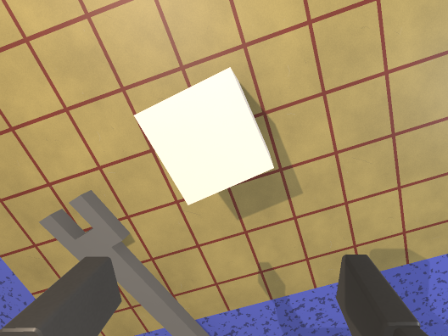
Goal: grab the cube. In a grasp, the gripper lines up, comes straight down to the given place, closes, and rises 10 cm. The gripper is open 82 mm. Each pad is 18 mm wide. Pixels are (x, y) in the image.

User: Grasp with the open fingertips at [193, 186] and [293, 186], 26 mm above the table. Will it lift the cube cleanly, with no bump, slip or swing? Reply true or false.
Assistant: false
